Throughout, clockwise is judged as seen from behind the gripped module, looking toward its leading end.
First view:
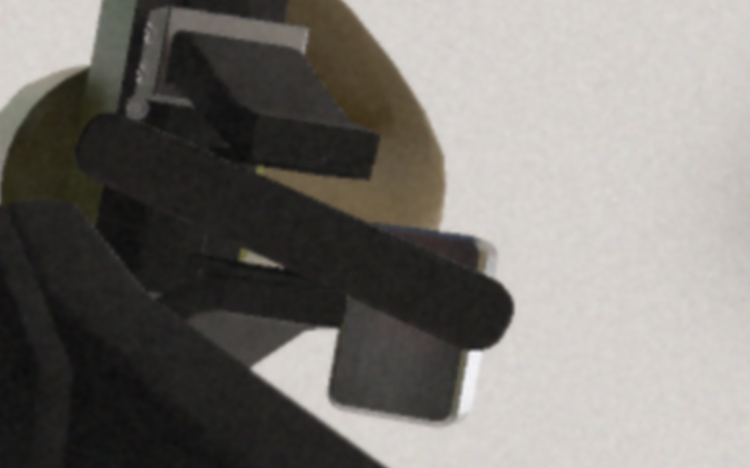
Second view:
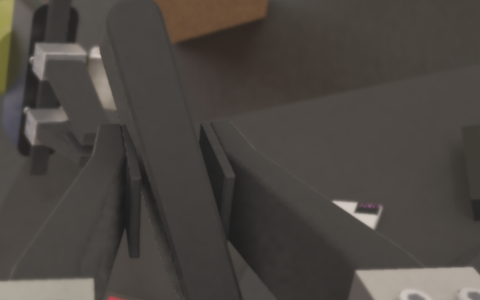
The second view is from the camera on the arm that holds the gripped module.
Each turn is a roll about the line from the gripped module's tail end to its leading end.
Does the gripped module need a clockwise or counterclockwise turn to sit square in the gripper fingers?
Clockwise

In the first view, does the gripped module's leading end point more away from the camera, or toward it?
Toward

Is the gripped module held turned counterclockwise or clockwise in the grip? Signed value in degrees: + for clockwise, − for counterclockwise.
-16
